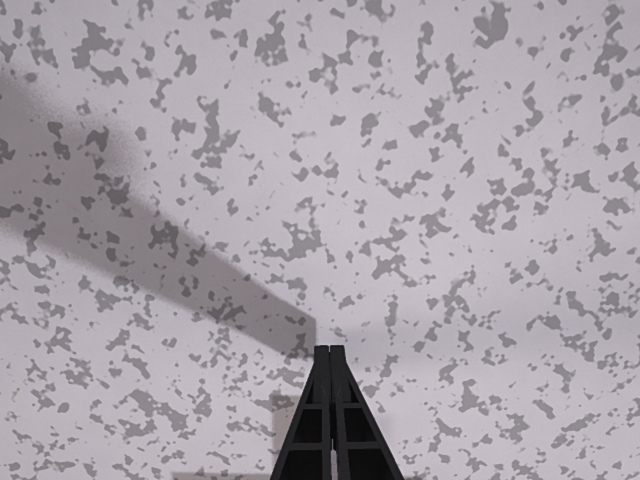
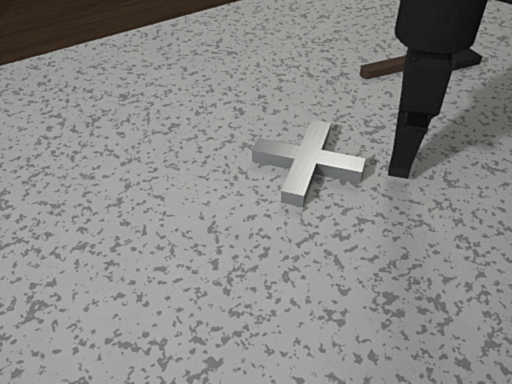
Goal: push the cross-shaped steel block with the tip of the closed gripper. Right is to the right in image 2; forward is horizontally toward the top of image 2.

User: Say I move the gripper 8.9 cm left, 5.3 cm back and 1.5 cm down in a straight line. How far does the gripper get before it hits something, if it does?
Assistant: About 6.1 cm
